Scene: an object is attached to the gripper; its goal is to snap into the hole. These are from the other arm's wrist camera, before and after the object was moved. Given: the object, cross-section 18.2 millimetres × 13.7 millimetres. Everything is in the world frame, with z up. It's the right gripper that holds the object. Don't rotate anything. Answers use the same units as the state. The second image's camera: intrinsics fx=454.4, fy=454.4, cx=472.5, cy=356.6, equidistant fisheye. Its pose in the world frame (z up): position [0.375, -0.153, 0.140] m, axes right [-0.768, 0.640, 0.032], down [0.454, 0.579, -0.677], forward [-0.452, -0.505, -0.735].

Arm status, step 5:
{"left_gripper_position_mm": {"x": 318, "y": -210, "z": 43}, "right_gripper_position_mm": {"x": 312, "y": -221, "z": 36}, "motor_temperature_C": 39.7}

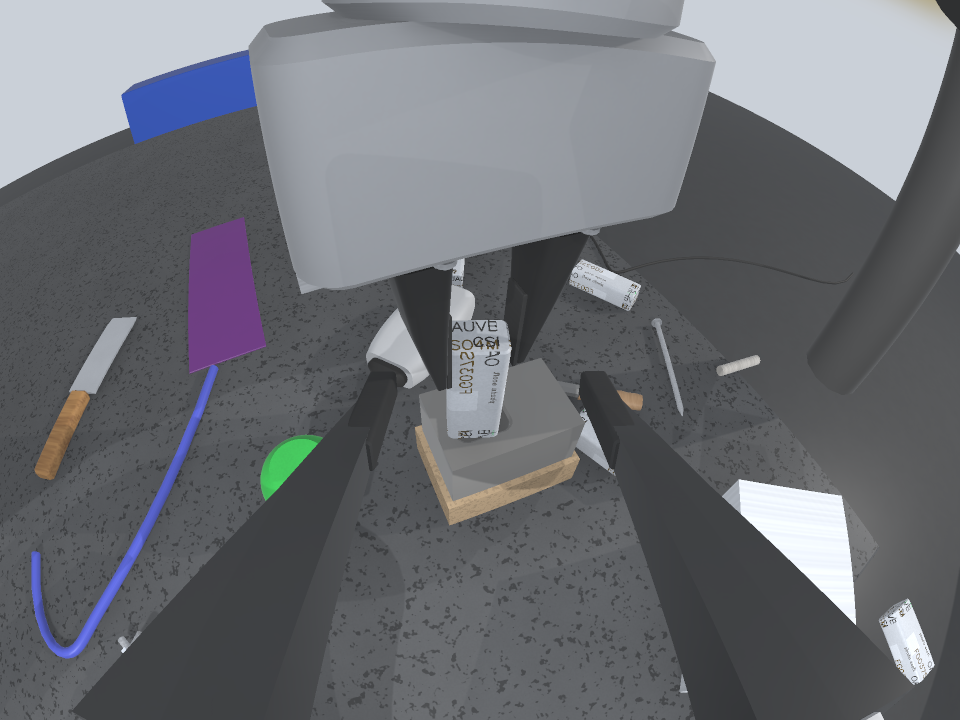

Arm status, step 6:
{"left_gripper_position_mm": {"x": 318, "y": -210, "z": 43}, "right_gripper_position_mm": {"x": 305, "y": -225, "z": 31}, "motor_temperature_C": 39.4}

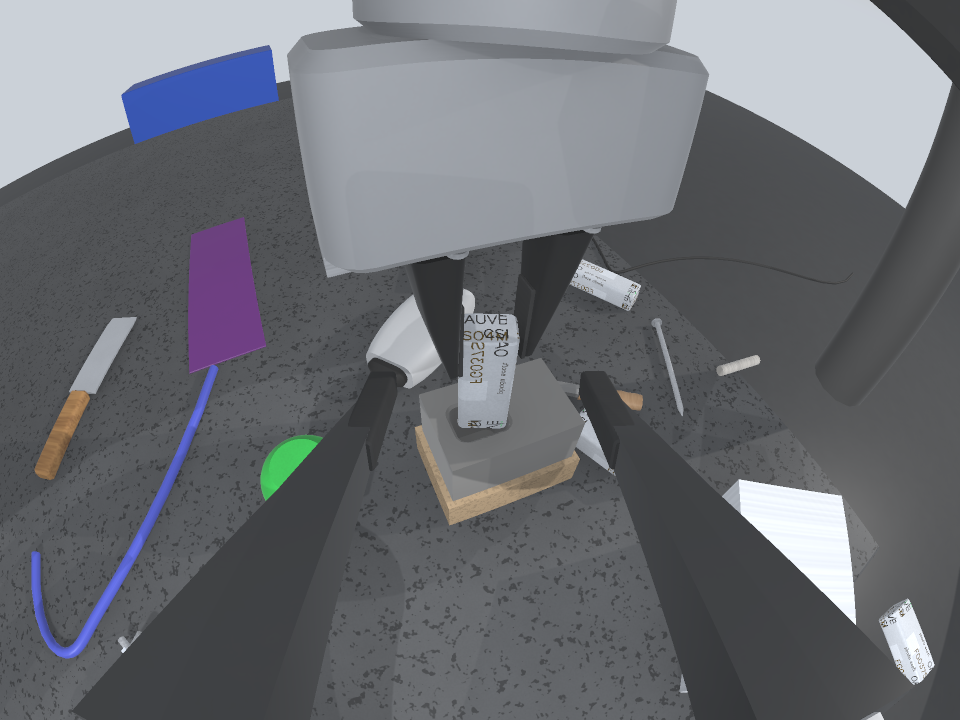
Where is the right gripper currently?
{"x": 305, "y": -225, "z": 31}

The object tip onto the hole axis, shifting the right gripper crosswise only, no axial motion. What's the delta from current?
{"x": -1, "y": -2, "z": 0}

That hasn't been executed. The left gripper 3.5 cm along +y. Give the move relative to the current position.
{"x": 0, "y": 35, "z": 0}

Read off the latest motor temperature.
39.4 C
